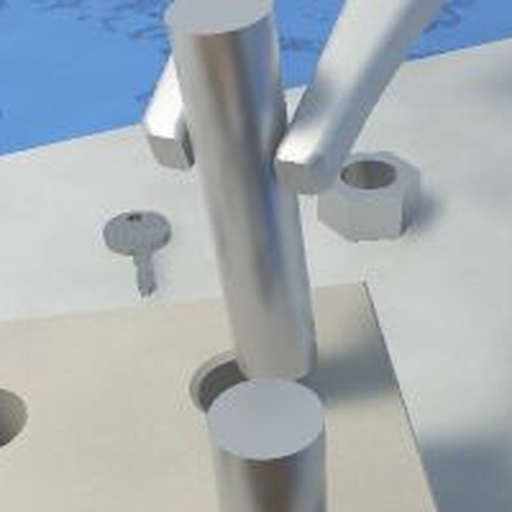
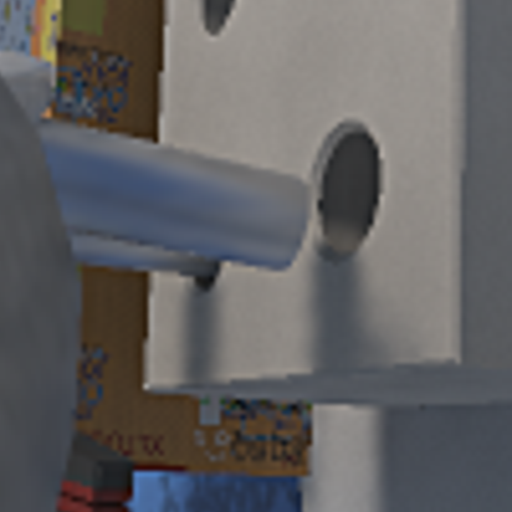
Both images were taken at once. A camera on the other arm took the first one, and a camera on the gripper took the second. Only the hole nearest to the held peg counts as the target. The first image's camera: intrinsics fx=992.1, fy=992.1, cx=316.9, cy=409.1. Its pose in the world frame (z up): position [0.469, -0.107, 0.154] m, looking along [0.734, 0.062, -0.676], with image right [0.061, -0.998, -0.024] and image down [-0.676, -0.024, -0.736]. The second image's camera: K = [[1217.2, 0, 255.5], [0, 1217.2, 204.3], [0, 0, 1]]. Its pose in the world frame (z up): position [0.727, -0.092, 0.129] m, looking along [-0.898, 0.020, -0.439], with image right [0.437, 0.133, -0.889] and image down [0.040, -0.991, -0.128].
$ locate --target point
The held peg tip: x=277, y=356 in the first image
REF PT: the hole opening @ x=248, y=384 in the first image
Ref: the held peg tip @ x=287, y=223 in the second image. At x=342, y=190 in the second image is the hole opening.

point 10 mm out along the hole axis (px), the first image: x=243, y=335
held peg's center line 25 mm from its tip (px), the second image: x=103, y=184
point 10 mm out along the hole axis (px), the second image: x=274, y=180
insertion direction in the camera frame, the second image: [0.89, 0.13, 0.44]
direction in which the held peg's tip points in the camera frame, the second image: [0.90, 0.20, 0.38]
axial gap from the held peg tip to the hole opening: 6.9 mm
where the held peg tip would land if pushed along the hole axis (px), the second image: x=332, y=229
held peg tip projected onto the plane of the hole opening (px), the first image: x=279, y=389

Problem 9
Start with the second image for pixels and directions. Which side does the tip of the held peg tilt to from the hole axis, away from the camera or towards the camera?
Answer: towards

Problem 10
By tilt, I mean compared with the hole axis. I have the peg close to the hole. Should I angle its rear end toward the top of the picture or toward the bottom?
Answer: Bottom

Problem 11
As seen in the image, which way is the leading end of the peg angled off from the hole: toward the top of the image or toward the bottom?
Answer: bottom

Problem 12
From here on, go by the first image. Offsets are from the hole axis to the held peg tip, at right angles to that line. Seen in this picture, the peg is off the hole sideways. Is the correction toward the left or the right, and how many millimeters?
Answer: Toward the left, 5.0 mm

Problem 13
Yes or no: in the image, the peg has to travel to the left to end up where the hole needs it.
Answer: Yes
